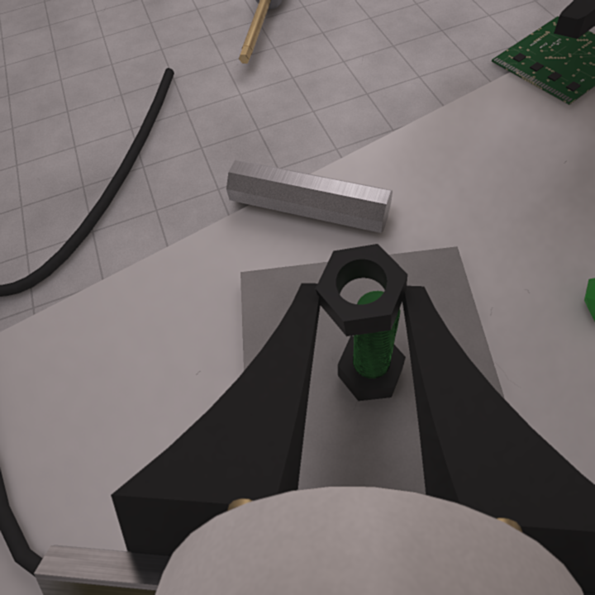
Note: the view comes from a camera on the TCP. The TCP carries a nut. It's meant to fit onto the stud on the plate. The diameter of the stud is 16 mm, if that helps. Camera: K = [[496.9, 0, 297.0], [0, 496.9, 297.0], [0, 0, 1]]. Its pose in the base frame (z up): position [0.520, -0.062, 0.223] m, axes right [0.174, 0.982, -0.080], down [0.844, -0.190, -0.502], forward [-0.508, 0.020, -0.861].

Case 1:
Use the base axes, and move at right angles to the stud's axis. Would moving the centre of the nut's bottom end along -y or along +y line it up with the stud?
+y

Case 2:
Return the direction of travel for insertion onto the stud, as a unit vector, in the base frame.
[0.00, 0.00, -1.00]

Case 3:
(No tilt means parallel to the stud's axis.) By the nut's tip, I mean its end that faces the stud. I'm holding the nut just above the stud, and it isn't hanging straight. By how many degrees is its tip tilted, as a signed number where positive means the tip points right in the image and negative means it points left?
3.6°

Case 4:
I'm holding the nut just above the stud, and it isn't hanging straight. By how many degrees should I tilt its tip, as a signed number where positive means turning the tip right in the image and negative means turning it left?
-3.6°

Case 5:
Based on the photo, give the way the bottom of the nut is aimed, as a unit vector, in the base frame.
[-0.07, 0.09, -0.99]

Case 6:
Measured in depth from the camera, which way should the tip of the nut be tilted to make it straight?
Toward the camera

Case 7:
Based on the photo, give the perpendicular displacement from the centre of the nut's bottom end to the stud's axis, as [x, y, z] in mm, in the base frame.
[2.0, 5.1, 0.0]

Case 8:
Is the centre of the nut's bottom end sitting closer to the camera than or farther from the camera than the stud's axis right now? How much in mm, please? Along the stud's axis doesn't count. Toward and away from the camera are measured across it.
Farther, 0.2 mm
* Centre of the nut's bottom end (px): (362, 299)
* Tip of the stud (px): (378, 308)
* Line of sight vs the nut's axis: 25.0°
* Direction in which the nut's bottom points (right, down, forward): [0.16, 0.42, 0.89]
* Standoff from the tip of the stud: 5.3 mm
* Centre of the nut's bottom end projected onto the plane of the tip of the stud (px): (362, 306)
